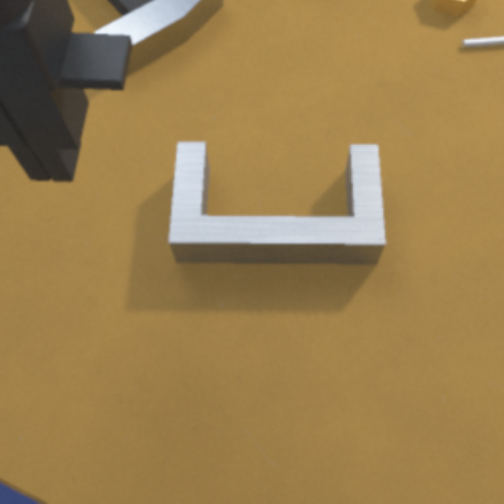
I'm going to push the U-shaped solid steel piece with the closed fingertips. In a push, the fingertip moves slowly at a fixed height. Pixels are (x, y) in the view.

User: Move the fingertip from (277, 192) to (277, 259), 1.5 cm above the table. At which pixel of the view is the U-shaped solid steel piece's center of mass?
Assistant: (277, 218)

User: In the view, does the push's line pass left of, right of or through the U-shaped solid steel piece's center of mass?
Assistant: Through it

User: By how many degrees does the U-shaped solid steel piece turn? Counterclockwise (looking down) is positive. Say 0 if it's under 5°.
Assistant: 0
